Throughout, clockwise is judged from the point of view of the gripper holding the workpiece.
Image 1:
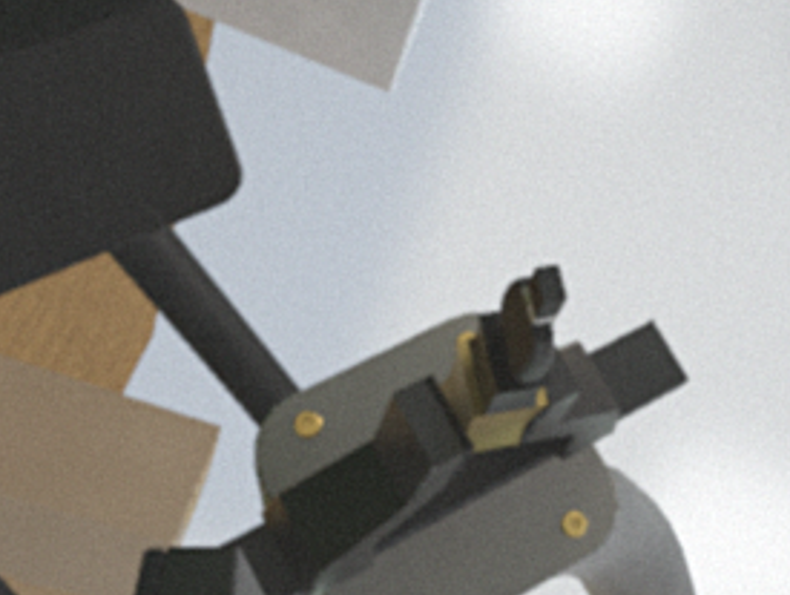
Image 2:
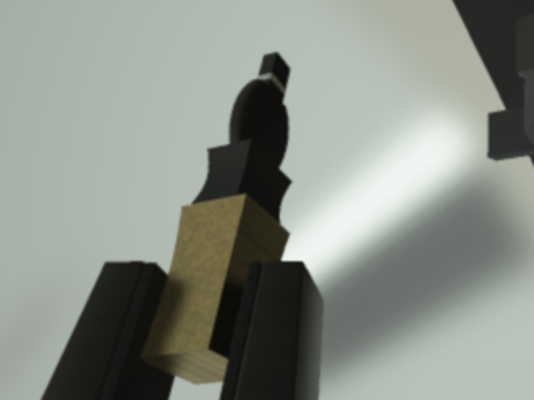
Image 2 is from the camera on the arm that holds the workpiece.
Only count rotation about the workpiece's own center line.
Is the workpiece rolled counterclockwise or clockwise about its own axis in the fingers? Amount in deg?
17 degrees counterclockwise
